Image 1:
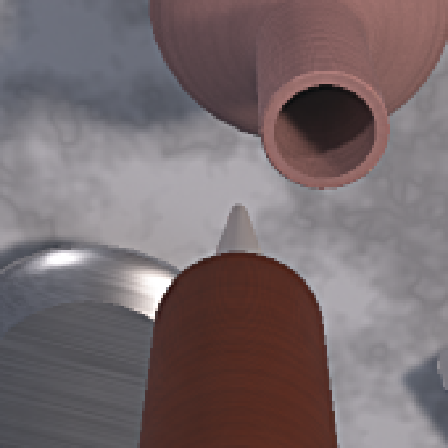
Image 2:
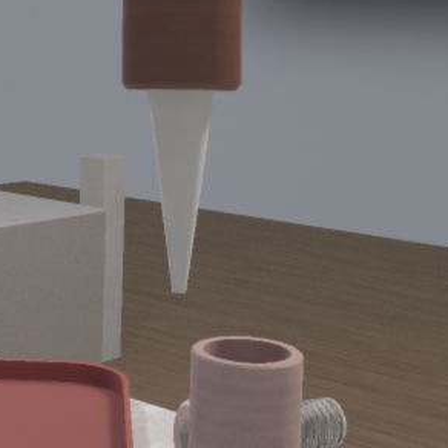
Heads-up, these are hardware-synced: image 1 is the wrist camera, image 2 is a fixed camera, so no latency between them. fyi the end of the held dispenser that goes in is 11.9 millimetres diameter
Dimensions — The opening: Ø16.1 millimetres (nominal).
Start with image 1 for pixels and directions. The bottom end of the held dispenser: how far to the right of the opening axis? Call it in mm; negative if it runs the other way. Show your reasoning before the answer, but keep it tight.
Leading end at [238, 211], opening at [325, 131]
Gap along the axis ≈ 12.4 mm
Pushed straight in, it lands at [238, 174]
Its miss has a component of 90.7 px to the left
Scale that way ≈ 6.33 px/mm
Offset = 90.7 / 6.33 = 14.3 mm
Final answer: -14.3
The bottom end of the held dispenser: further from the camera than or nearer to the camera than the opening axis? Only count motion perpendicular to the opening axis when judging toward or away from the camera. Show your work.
Image 1: leading end at [238, 211], opening at [325, 131]
Image 2: leading end at [179, 291], opening at [246, 350]
Let g be the gap along the axis, d the offset away from image 1's camera, and s the offset to the right in image 1
s ≈ -14.3 mm
In image 1 it looks 9.6 mm out along the axis: 0.42 g + 0.91 d + 0.07 s = 9.6
In image 2 it looks 9.4 mm out along the axis: 0.96 g - 0.26 d + 0.07 s = 9.4
Solving: g = 12.4 mm, d = 5.9 mm
Final answer: further
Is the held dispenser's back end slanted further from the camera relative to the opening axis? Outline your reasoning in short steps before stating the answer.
Leading end at [238, 211]
50 mm back along its center line: [238, 385]
If it were straight, that would be at [243, 412]
The difference has a component of 26.5 px nearer to the camera
At about 7.38 px/mm, that's 26.5 / 7.38 = 3.6 mm
Its back end leans asin(3.6 / 50) = 4° that way, so its leading end points further from the camera
Final answer: no
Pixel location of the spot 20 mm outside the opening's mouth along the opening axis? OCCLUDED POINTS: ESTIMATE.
[334, 189]
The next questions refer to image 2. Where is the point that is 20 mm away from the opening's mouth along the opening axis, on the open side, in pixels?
[250, 243]
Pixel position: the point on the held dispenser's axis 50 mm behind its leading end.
[181, 10]
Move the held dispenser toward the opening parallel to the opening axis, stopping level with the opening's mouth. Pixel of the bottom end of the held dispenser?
[176, 360]
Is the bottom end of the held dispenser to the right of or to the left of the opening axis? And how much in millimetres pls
left, 12.5 mm
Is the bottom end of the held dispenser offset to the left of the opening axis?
yes
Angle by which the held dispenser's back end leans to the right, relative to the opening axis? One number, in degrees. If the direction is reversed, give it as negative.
-1
